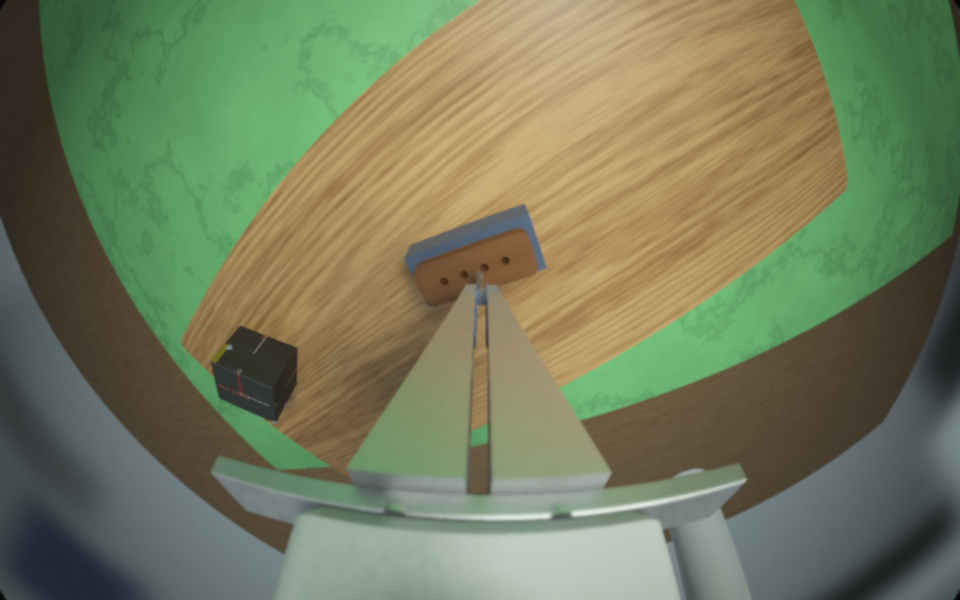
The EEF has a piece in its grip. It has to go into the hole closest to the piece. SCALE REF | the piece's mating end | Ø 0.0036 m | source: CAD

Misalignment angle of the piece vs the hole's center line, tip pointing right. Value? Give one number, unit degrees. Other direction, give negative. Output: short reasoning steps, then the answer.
Tip at x=477, y=271
30 mm back along its center line: x=481, y=294
If it were straight, that would be at x=476, y=300
The difference has a component of 4.8 px right
At about 2.22 px/mm, that's 4.8 / 2.22 = 2.2 mm
Its back end leans asin(2.2 / 30) = 4° that way, so its tip points left
So: -4
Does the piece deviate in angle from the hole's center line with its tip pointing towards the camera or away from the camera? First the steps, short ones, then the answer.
Tip at x=477, y=271
30 mm back along its center line: x=481, y=294
If it were straight, that would be at x=476, y=300
The difference has a component of 5.6 px towards the camera
At about 1.92 px/mm, that's 5.6 / 1.92 = 2.9 mm
Its back end leans asin(2.9 / 30) = 6° that way, so its tip points away from the camera
So: Away
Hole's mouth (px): x=484, y=267
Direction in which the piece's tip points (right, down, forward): [-0.06, -0.43, 0.90]
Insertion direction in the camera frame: [0.01, -0.51, 0.86]
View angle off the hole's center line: 25°
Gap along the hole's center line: 0.2 mm
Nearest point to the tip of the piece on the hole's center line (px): x=484, y=267
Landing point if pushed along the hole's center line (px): x=477, y=270
